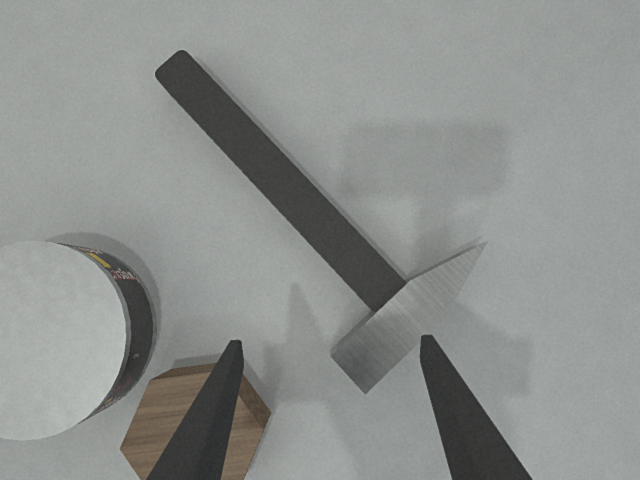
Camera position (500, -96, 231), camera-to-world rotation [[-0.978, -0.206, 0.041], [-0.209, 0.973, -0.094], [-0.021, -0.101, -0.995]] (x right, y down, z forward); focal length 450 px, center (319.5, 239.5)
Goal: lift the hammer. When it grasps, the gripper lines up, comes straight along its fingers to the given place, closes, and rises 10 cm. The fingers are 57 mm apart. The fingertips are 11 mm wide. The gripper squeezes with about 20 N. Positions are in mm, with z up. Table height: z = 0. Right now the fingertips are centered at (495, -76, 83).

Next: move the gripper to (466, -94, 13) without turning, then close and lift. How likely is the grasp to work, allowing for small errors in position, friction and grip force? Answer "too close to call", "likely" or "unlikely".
too close to call

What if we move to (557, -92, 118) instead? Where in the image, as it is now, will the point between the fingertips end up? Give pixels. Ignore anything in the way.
(107, 253)

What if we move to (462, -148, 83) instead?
(473, 155)

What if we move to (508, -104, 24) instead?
(315, 263)

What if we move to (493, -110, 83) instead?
(358, 246)
